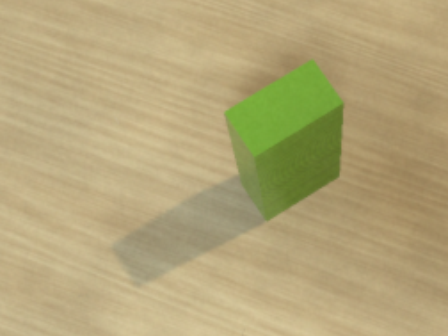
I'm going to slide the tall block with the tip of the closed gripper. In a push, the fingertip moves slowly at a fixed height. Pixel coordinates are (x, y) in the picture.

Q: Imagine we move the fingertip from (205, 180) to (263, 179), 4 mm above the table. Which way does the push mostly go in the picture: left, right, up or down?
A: right

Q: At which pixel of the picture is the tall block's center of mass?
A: (287, 147)

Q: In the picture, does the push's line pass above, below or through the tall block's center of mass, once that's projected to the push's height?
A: Through it

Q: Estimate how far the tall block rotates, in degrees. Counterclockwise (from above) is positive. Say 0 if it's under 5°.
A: 0
